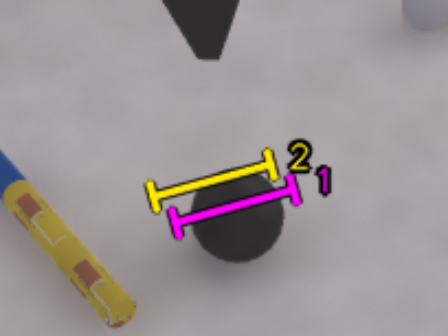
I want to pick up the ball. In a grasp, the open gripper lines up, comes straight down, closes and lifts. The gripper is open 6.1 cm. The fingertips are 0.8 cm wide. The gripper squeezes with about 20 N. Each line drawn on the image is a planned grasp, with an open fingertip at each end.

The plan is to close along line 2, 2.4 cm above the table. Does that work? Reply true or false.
false
